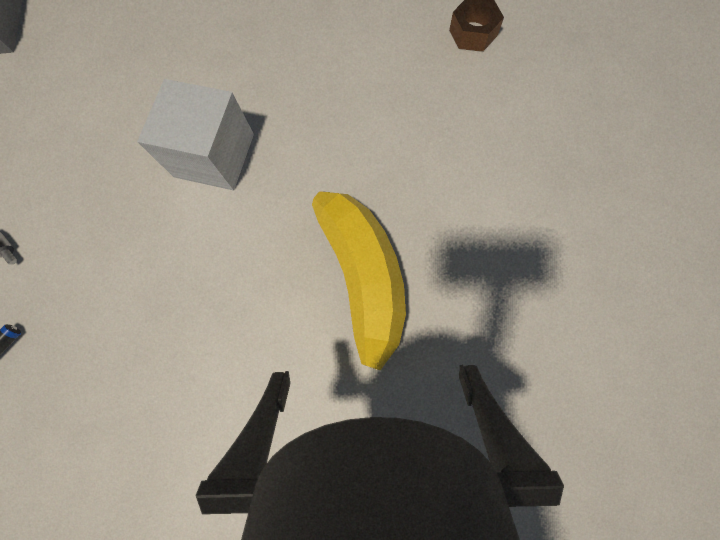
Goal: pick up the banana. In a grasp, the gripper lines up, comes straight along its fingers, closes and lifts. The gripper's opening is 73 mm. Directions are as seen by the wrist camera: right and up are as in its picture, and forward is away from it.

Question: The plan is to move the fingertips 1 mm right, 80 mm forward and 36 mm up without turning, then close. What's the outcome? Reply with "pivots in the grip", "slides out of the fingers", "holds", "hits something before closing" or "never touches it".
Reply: holds
